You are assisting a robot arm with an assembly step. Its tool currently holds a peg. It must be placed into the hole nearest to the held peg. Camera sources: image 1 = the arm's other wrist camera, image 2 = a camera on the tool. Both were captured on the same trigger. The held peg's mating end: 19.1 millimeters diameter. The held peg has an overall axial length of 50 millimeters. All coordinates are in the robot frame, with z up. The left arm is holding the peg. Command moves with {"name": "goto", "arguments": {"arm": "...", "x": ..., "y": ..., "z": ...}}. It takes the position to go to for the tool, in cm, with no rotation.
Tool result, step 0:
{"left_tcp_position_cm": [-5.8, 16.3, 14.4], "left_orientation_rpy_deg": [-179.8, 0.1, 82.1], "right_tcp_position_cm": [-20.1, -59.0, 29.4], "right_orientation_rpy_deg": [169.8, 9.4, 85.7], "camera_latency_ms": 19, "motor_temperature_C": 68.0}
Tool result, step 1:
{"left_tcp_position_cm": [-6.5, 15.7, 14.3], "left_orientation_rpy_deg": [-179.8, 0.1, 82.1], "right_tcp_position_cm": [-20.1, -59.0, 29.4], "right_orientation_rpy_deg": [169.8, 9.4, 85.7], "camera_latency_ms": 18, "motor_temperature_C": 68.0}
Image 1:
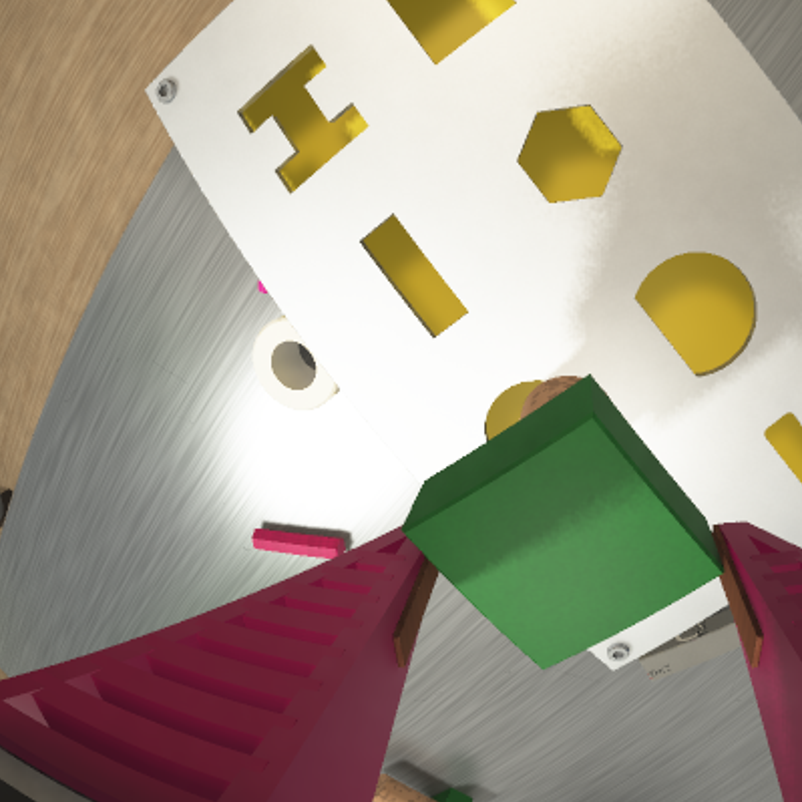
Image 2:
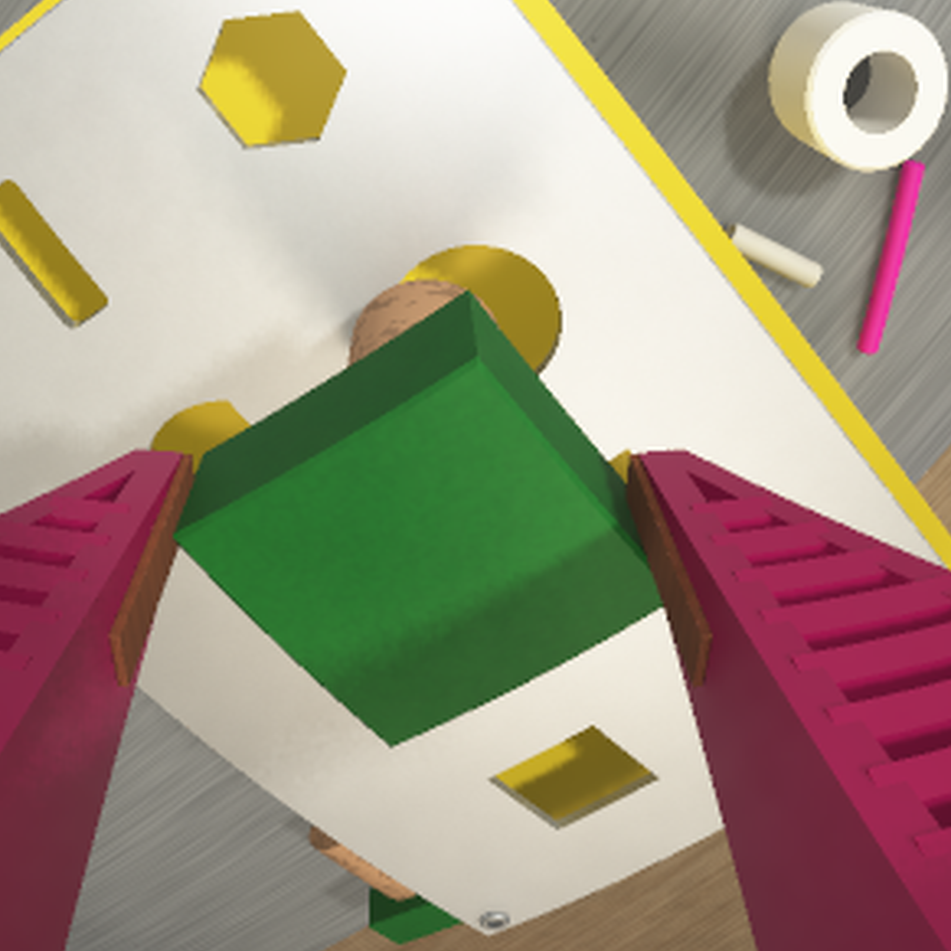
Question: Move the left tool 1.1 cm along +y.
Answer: {"name": "goto", "arguments": {"arm": "left", "x": -6.5, "y": 16.8, "z": 14.3}}
